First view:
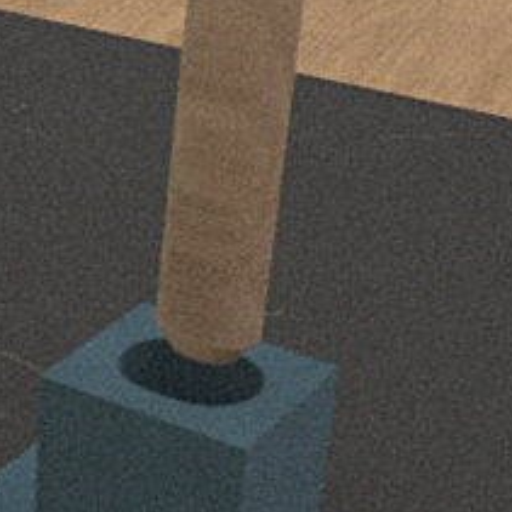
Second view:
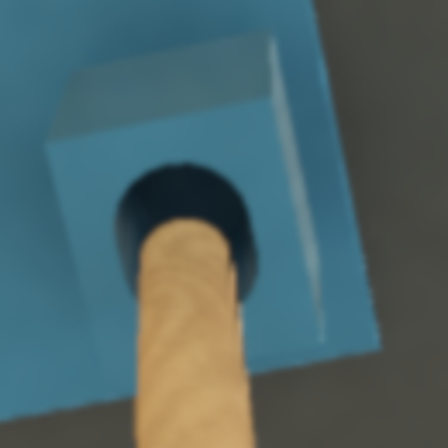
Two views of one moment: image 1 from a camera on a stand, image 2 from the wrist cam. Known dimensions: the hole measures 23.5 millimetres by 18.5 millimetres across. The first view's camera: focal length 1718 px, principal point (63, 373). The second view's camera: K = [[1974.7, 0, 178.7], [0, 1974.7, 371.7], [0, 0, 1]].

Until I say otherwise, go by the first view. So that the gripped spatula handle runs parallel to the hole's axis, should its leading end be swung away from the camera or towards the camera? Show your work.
Leading end at (205, 351)
50 mm back along its center line: (241, 29)
If it were straight, that would be at (235, 34)
The difference has a component of 5.8 px away from the camera
At about 2.25 px/mm, that's 5.8 / 2.25 = 2.6 mm
Its tail end leans asin(2.6 / 50) = 3° that way, so its leading end points towards the camera
Final answer: Away
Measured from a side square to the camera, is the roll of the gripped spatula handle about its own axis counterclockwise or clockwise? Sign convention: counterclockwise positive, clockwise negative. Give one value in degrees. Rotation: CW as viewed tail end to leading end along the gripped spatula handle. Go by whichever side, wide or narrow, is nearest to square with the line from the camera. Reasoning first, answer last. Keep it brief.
Across its leading end, its midline runs from (177, 341) to (233, 360)
Square to the camera, that would run from (172, 347) to (237, 354)
So it's rolled about 27° clockwise
Final answer: -27
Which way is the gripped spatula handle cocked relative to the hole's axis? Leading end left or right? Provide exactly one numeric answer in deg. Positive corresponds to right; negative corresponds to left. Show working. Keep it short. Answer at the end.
Leading end at (205, 351)
50 mm back along its center line: (241, 29)
If it were straight, that would be at (235, 34)
The difference has a component of 6.1 px right
At about 7.22 px/mm, that's 6.1 / 7.22 = 0.8 mm
Its tail end leans asin(0.8 / 50) = 1° that way, so its leading end points left
Final answer: -1
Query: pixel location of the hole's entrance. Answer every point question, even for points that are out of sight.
(191, 371)
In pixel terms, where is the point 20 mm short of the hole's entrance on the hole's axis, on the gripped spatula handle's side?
(201, 253)
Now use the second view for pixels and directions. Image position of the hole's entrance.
(186, 245)
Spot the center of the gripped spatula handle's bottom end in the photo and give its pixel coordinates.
(189, 270)
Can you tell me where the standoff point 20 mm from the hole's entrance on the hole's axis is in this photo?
(180, 299)
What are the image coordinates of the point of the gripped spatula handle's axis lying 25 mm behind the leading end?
(191, 337)
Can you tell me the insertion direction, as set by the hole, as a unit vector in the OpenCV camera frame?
[0.04, -0.39, 0.92]
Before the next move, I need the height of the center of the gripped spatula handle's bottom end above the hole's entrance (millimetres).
4.2
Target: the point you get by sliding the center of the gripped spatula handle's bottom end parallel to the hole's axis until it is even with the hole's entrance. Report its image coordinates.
(190, 259)
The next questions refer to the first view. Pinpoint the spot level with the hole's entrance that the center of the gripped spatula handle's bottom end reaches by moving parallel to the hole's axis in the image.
(203, 374)
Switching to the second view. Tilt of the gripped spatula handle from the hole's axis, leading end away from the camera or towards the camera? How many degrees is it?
1 degree away
